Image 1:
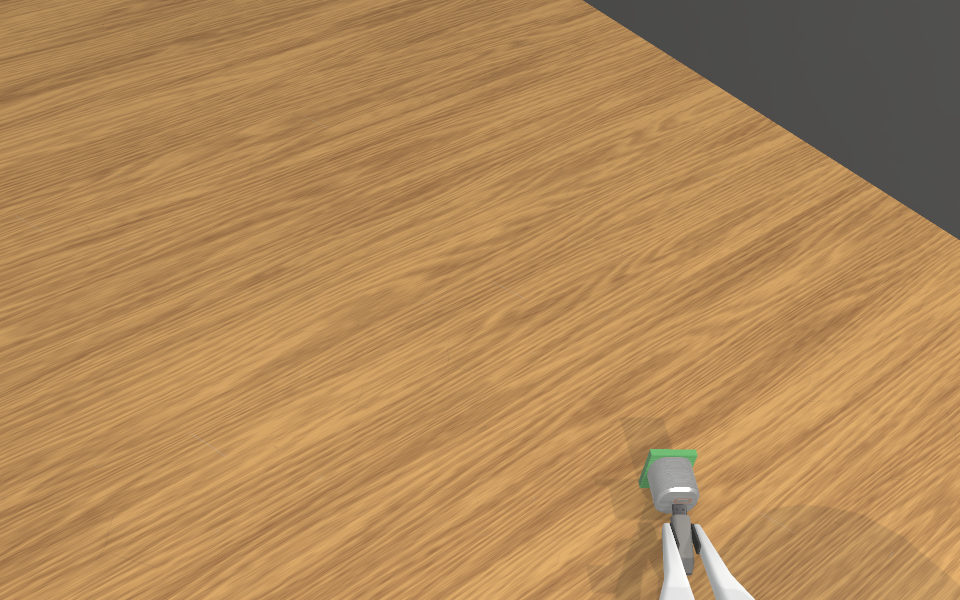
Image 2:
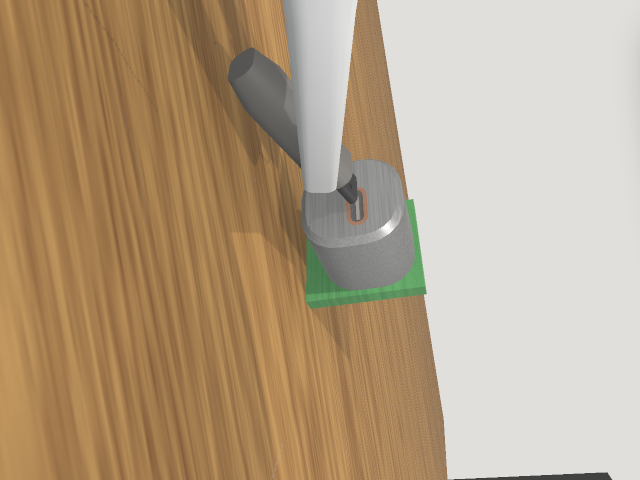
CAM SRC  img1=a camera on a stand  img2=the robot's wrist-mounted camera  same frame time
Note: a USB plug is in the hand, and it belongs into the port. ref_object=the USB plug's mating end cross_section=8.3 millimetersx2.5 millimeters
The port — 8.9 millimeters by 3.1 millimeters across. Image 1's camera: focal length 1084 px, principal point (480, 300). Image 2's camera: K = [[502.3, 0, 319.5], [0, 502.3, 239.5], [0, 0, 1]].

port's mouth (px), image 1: (682, 500)
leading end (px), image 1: (678, 504)
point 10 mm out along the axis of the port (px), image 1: (686, 515)
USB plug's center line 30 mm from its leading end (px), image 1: (683, 557)
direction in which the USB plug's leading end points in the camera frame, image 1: [0.00, -0.87, 0.49]
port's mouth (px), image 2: (356, 205)
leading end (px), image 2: (352, 190)
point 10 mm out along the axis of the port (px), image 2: (346, 178)
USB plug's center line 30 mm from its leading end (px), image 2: (273, 100)
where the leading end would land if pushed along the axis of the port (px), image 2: (355, 196)
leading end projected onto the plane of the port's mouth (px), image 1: (678, 501)

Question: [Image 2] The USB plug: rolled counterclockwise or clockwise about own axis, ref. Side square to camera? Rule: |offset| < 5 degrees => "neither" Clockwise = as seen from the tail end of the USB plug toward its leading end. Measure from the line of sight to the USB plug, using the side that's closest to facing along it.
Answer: clockwise

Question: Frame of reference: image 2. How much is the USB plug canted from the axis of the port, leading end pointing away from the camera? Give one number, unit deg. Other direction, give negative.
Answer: -7

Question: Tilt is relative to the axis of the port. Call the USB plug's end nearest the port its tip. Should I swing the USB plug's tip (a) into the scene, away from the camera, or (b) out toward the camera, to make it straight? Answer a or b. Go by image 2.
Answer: a

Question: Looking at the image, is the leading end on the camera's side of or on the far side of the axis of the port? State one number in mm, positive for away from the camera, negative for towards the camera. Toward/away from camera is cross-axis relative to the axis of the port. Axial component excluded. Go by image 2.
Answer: 2.8

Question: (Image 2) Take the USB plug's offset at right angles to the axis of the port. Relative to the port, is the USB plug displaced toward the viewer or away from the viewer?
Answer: Away from the viewer

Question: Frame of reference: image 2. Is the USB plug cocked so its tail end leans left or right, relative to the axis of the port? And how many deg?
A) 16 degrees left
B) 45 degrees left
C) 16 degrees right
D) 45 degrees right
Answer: A

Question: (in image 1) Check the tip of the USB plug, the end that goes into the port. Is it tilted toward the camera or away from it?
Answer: Toward the camera
